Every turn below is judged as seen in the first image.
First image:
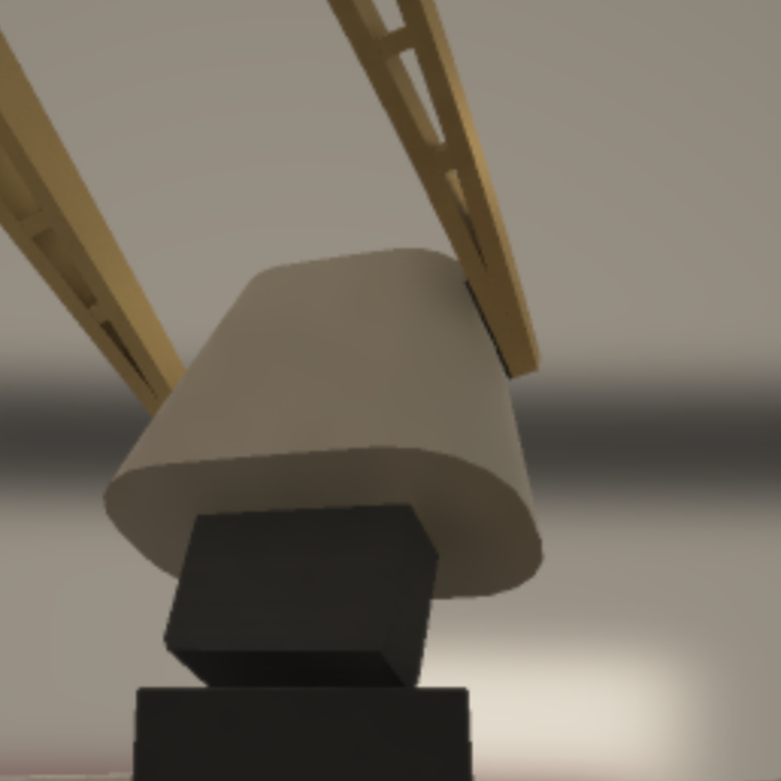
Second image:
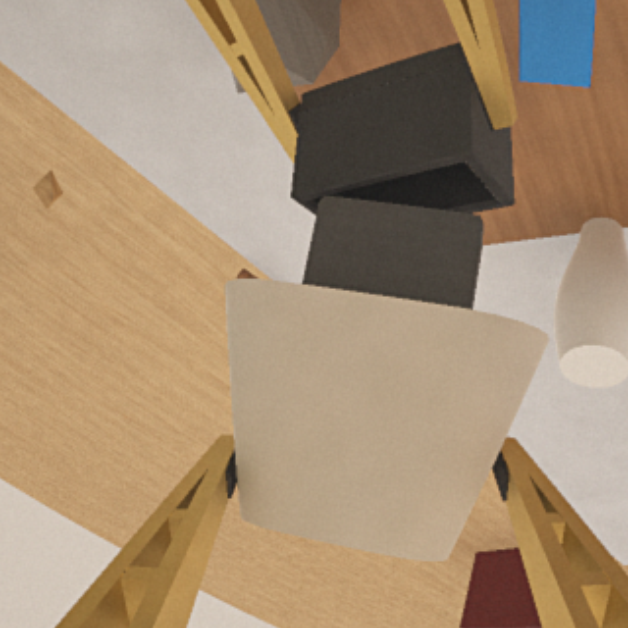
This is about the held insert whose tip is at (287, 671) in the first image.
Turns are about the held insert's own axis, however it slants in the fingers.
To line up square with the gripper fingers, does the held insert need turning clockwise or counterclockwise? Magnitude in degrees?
counterclockwise, 9°

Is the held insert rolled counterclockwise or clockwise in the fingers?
clockwise
